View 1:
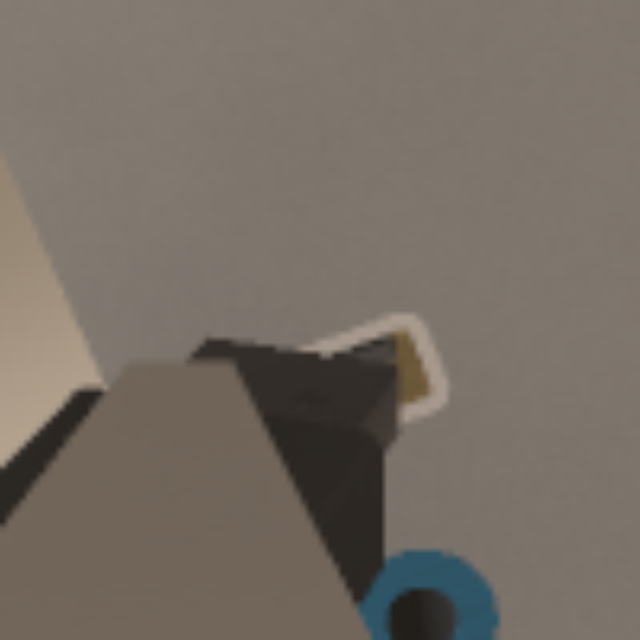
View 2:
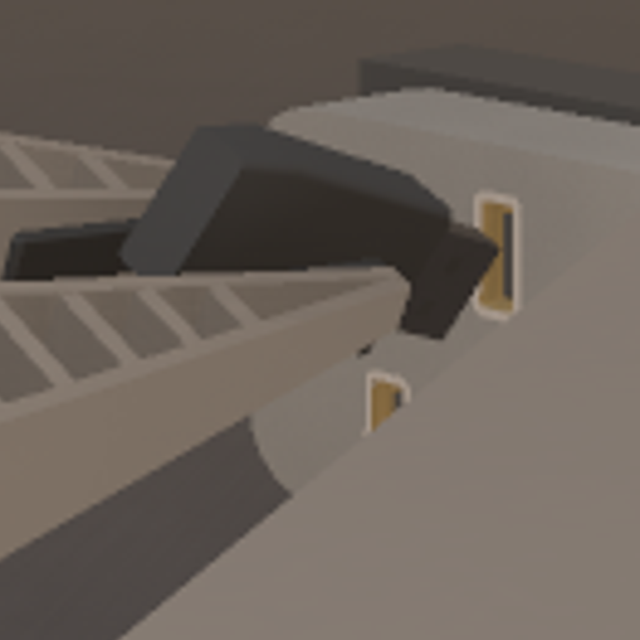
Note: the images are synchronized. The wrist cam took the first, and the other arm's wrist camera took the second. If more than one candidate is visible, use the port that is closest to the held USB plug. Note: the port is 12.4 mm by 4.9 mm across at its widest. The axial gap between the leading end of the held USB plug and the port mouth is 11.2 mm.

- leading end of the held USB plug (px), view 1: (303, 384)
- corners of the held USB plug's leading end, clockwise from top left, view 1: (205, 334), (402, 364), (401, 434), (207, 403)
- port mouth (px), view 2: (496, 256)
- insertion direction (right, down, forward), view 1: [-0.01, -0.29, 0.96]
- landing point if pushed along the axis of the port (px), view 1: (299, 319)
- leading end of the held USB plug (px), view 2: (460, 284)
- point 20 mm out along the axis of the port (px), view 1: (339, 526)
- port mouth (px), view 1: (328, 394)
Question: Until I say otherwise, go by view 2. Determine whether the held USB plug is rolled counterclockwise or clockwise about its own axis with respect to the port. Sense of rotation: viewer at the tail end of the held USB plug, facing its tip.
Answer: clockwise
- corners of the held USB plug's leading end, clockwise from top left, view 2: (477, 227), (503, 248), (443, 343), (418, 320)
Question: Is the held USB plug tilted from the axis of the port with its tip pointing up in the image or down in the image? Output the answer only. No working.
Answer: down
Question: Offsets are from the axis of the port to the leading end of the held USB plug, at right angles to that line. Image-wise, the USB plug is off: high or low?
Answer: Low
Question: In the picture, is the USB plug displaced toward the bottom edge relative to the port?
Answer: Yes
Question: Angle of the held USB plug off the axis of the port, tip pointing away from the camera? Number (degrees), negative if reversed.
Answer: 10
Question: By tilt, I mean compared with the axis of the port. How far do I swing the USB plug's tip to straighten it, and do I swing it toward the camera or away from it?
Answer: 10°, toward the camera
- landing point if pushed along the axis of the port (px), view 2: (532, 266)
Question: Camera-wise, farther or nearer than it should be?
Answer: Nearer
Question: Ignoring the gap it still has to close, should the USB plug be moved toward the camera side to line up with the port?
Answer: No
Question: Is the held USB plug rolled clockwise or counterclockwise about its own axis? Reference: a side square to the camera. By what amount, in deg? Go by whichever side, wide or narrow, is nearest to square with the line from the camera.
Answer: clockwise, 20 degrees
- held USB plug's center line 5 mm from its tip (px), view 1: (273, 421)
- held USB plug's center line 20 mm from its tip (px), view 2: (335, 250)
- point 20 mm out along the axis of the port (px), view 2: (363, 290)
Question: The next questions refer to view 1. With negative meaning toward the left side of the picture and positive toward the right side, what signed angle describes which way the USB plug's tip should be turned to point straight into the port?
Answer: -21°
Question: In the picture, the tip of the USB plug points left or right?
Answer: right
